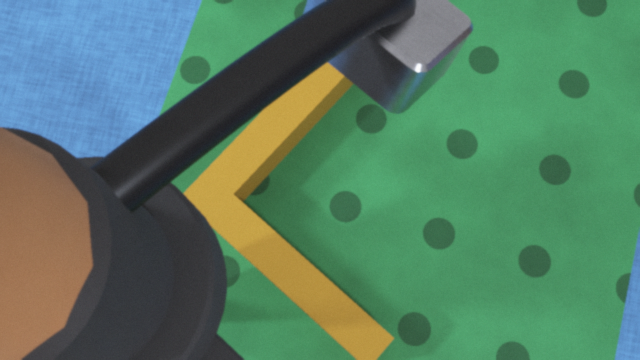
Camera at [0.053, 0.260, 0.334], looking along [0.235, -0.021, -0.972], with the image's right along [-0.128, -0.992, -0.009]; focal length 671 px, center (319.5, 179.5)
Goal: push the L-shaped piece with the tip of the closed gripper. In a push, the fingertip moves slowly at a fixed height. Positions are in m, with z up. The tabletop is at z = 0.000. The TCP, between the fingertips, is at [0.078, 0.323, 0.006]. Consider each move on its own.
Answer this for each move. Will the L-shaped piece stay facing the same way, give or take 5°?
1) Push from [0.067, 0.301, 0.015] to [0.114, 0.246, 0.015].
No
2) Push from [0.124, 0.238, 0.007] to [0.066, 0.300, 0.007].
No
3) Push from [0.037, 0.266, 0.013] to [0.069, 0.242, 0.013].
No
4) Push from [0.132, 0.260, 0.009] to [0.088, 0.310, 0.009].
Yes
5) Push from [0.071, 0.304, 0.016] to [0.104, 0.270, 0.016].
No
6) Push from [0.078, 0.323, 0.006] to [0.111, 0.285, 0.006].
Yes
